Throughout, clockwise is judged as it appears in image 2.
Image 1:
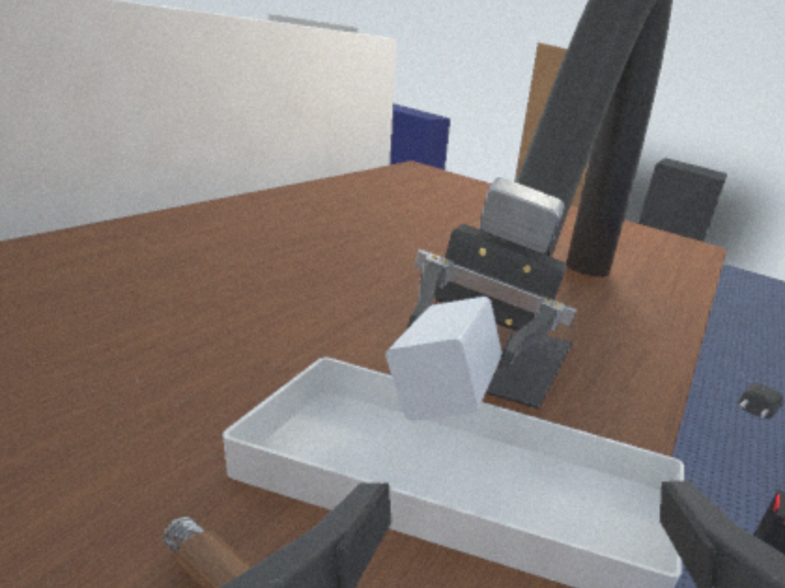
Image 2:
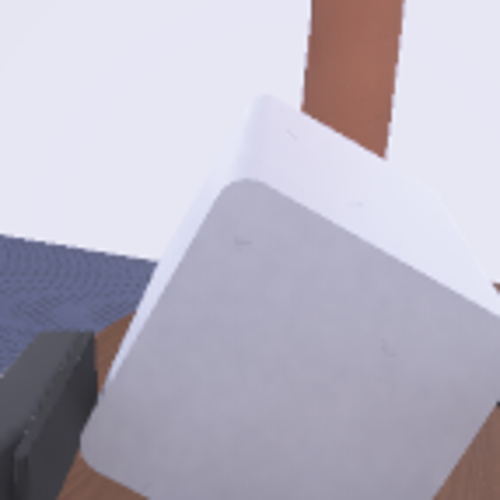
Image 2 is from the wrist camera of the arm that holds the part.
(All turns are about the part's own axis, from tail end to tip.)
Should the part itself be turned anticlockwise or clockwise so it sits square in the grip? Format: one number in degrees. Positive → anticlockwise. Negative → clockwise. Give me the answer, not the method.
30
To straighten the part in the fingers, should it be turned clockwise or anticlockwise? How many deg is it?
30° anticlockwise
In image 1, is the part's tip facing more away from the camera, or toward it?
Toward
